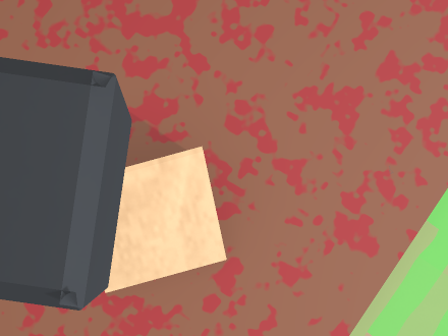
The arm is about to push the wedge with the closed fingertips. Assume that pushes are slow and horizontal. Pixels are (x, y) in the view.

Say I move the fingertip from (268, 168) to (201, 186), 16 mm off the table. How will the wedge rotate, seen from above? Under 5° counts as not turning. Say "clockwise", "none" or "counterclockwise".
none
